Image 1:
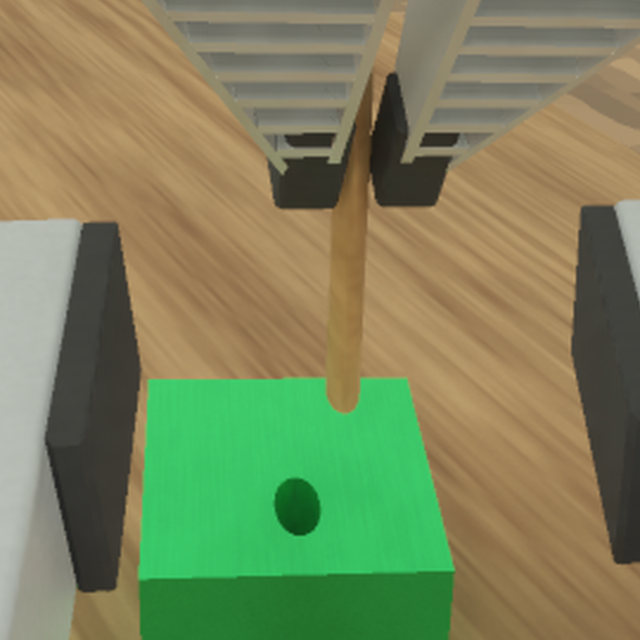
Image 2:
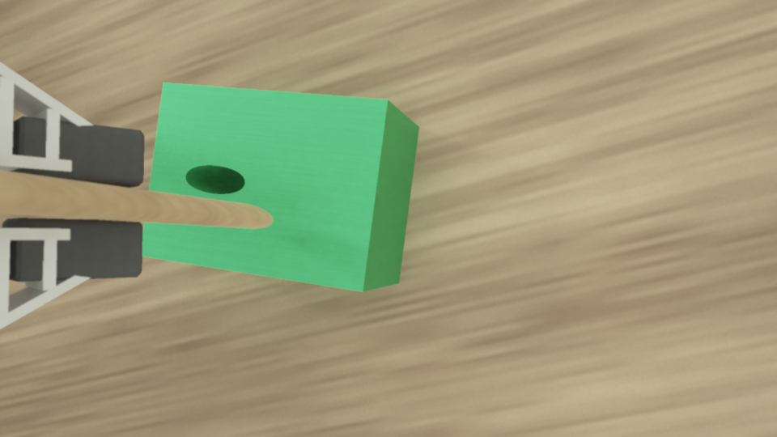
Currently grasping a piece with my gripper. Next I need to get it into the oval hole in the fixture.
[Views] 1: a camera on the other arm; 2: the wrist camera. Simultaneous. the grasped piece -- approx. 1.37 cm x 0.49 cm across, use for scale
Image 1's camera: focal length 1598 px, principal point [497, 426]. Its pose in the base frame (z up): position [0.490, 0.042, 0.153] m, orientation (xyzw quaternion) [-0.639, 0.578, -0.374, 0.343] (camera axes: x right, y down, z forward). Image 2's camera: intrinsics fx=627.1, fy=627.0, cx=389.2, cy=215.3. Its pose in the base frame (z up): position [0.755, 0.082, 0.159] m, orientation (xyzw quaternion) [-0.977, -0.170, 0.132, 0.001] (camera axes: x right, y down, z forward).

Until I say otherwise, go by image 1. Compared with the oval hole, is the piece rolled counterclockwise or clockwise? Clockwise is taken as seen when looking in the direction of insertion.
Clockwise
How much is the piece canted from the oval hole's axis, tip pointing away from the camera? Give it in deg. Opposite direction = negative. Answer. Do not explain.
0
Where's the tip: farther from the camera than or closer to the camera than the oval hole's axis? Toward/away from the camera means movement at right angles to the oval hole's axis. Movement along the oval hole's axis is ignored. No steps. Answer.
Farther
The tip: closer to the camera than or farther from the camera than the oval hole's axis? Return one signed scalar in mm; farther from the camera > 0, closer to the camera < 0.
14.5
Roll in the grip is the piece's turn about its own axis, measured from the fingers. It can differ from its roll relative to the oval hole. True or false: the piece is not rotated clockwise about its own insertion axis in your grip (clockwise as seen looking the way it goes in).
False
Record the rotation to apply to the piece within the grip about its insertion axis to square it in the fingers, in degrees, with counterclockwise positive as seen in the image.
+9°
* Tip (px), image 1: [342, 390]
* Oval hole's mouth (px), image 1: [297, 505]
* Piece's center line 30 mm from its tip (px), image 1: [350, 196]
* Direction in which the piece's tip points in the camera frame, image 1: [-0.08, 0.87, 0.48]
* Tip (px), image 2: [242, 215]
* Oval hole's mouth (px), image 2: [214, 179]
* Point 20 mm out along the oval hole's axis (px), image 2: [161, 169]
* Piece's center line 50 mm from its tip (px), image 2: [55, 197]
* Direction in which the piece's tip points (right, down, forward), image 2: [0.26, 0.05, 0.97]
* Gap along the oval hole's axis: 10.8 mm
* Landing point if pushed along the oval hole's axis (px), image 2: [266, 217]
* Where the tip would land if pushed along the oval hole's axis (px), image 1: [340, 454]
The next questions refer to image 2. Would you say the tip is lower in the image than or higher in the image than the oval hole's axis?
Lower
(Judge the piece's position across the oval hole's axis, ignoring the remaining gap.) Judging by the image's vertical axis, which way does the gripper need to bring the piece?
Up
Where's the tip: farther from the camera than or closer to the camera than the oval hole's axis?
Closer
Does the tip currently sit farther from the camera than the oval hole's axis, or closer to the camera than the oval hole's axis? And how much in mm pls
Closer, 14.1 mm
